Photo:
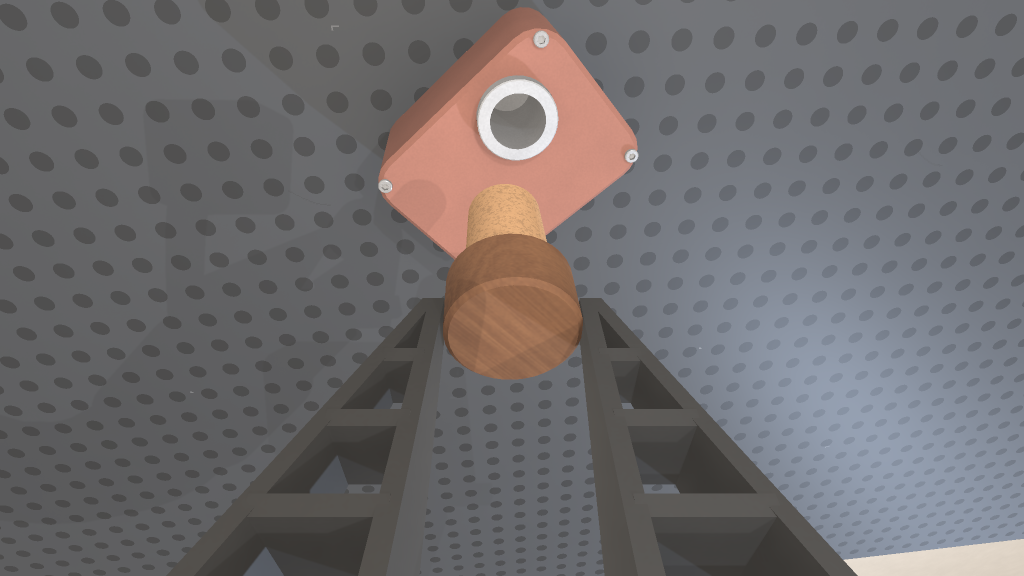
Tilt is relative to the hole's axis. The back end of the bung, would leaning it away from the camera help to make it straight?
No
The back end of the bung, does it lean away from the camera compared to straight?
Yes
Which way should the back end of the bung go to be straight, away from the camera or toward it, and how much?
Toward the camera, 2 degrees.
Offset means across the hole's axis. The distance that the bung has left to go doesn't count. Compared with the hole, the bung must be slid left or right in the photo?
Right
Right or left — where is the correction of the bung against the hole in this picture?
Right
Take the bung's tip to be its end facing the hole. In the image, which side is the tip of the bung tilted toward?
Right
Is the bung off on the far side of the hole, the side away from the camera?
Yes
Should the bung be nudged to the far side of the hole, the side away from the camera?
No
